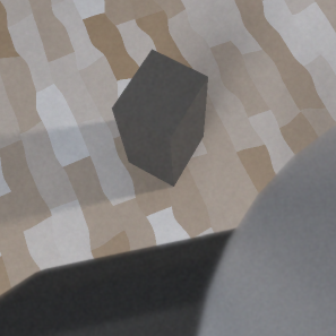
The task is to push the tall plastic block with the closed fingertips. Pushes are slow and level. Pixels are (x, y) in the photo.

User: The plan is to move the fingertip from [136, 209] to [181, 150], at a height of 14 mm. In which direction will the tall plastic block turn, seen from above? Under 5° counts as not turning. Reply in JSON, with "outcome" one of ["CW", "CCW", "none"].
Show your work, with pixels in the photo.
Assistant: In the photo, it goes mostly up.
The center of mass is at [163, 124]. Projected to the push's height, it's at [165, 138].
The push's line passes right of the center of mass.
Pushing up, right of the center of mass, turns it counterclockwise.
Answer: {"outcome": "CCW"}
